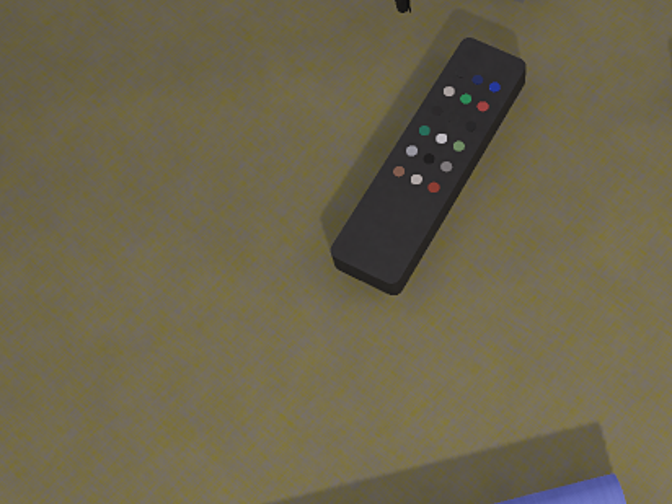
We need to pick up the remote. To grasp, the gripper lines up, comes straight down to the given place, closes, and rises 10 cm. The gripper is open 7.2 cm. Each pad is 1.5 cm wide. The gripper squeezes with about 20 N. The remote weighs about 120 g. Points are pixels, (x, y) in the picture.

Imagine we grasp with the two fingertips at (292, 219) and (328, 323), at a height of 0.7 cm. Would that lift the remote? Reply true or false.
false
